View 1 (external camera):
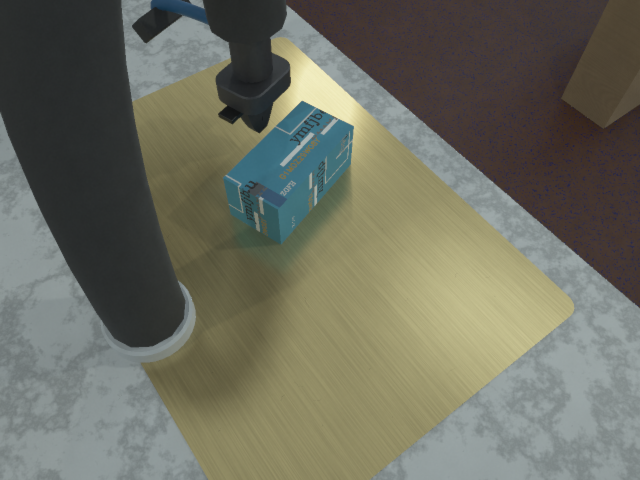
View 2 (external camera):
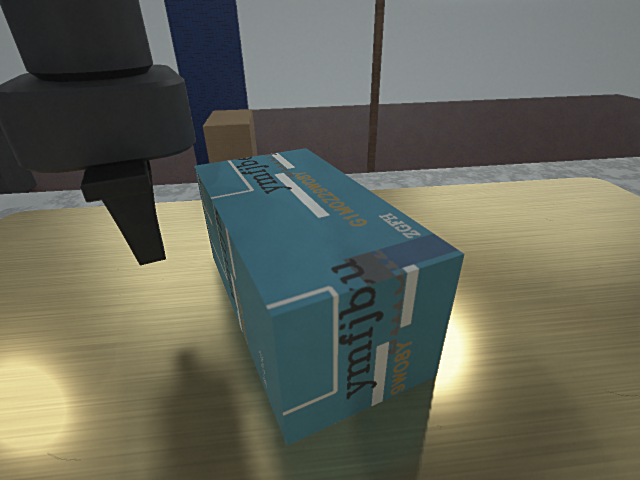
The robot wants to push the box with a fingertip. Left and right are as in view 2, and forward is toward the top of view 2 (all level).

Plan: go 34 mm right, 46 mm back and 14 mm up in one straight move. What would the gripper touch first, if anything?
Nothing
